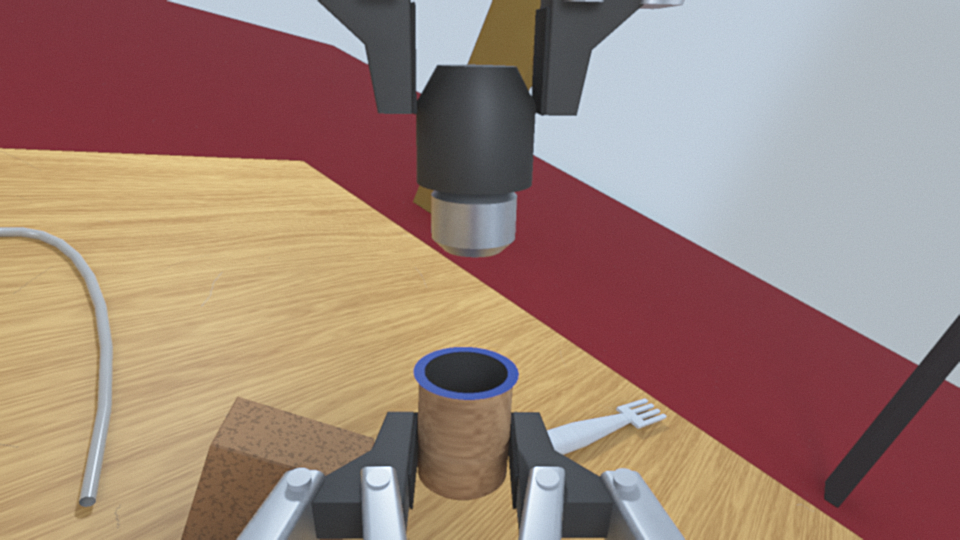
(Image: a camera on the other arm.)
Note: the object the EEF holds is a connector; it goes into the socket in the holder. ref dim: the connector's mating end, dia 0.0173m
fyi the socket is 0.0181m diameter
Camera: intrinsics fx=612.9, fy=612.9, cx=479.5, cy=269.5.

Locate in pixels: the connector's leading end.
(473, 248)

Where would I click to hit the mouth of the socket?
(466, 371)

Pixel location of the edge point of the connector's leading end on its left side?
(444, 247)

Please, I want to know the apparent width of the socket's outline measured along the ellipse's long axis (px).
84 px

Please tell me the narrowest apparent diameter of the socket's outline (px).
42 px

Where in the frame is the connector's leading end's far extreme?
(473, 239)

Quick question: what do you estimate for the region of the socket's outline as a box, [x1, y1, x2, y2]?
[424, 351, 508, 393]

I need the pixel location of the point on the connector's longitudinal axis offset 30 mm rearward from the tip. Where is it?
(476, 99)

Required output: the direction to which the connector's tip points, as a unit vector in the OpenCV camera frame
[-0.02, 0.94, 0.34]

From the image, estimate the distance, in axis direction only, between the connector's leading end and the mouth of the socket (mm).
26.0 mm

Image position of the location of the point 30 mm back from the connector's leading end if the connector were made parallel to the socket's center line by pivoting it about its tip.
(479, 100)

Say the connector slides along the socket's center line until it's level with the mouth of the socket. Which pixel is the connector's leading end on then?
(468, 358)

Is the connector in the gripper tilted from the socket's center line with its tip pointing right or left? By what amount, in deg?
right, 1°

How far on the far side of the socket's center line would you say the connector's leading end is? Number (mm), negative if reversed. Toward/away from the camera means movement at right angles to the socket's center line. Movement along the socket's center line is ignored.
5.8

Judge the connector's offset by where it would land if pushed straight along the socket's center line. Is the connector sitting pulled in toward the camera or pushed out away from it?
Pushed out away from the camera, 5.8 mm.
